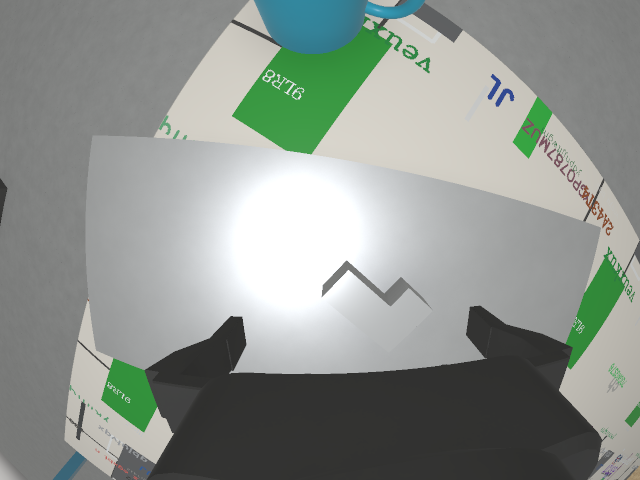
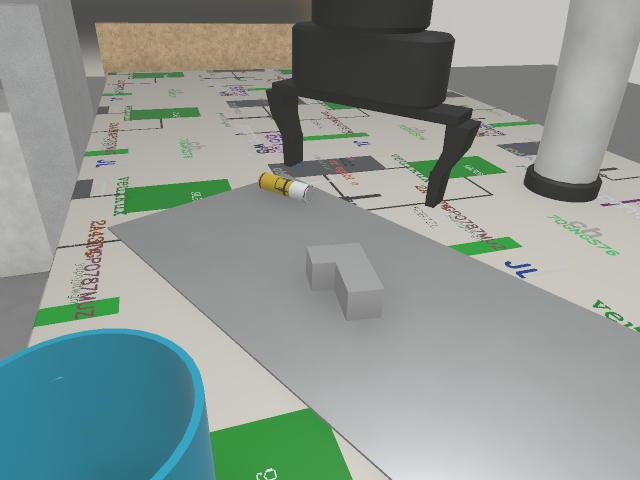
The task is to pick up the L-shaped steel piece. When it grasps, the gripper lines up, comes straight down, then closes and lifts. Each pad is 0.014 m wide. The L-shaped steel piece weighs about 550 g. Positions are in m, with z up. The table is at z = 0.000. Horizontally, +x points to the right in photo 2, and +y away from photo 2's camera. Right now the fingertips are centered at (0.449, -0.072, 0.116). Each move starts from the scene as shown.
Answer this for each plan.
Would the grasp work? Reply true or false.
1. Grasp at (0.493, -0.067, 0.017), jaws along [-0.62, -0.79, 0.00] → false
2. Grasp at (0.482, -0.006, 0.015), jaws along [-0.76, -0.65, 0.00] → false
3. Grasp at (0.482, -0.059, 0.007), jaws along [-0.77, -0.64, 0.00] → false
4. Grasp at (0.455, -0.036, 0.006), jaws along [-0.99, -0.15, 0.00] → true
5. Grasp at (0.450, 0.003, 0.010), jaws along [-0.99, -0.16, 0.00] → false
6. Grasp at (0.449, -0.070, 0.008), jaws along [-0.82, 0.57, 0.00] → false
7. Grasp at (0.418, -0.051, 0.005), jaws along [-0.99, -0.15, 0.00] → false
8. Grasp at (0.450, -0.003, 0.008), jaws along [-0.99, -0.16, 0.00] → true
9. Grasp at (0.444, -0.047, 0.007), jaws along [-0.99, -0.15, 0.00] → true
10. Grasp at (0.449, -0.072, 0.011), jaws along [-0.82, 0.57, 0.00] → false
